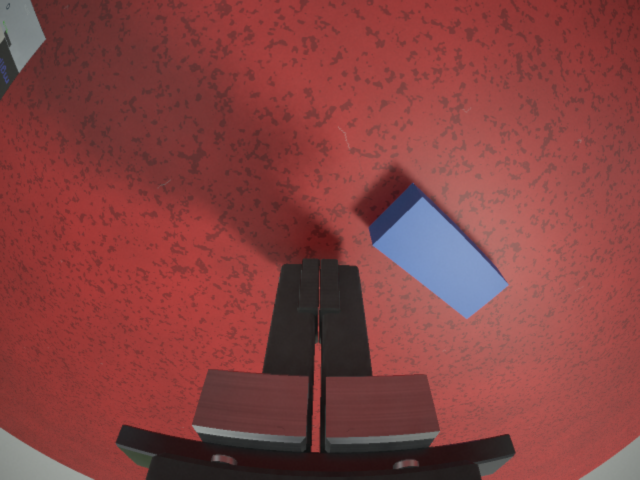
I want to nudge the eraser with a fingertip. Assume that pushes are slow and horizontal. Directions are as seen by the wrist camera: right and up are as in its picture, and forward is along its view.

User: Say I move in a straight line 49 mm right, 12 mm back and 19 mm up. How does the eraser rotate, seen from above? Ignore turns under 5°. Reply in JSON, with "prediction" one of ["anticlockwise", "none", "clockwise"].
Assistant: {"prediction": "clockwise"}

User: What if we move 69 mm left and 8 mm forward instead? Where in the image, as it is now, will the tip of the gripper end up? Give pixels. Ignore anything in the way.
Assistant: [154, 270]

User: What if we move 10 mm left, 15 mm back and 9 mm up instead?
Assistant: [286, 253]
